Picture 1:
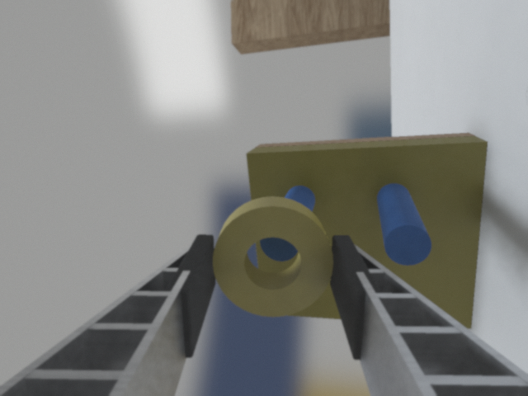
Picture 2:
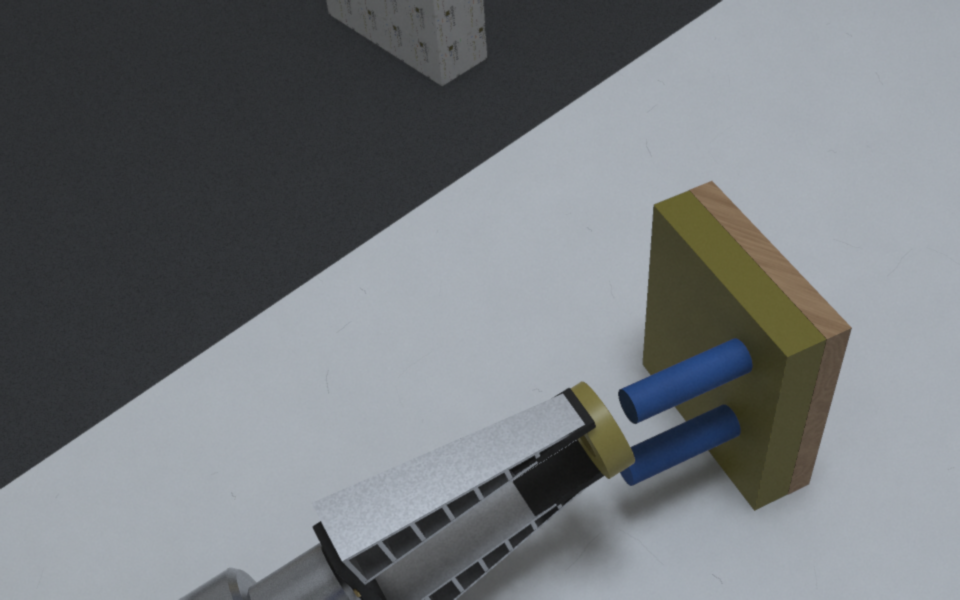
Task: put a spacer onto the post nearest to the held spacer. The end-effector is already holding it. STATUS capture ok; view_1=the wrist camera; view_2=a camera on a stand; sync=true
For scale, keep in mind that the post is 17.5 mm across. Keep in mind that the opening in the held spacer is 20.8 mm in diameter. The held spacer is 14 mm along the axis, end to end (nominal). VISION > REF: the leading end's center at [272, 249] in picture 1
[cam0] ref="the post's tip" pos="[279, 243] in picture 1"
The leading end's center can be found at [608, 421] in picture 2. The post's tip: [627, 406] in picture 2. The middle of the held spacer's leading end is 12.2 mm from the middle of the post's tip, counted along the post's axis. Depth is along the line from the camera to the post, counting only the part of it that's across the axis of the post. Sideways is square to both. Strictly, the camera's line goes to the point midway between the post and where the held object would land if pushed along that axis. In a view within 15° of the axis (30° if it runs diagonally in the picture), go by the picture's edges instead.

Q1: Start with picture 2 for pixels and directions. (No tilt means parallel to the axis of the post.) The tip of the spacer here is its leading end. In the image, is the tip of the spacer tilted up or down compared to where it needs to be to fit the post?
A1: up
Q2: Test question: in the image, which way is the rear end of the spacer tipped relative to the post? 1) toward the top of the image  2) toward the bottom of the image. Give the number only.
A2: 2
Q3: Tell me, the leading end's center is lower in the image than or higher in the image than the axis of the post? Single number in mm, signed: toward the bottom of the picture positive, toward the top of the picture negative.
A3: 2.6
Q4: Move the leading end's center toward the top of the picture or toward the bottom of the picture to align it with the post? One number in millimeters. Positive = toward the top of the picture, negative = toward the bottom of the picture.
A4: 2.6
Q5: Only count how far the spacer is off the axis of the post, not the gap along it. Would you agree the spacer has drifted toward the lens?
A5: Yes
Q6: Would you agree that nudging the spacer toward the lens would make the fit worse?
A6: Yes
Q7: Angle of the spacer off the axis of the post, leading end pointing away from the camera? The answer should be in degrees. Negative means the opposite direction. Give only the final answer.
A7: -10.1
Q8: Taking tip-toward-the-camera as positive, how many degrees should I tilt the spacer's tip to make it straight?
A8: -10.1 degrees
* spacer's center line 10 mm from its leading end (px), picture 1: [272, 259]
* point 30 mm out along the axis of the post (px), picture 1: [262, 278]
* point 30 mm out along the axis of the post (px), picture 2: [570, 432]
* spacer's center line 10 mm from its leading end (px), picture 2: [589, 433]
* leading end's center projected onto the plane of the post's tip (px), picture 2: [631, 411]
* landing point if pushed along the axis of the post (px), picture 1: [278, 236]
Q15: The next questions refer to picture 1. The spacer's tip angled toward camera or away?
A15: away
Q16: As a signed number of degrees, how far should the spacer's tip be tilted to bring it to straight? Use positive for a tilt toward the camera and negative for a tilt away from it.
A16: +7.7°
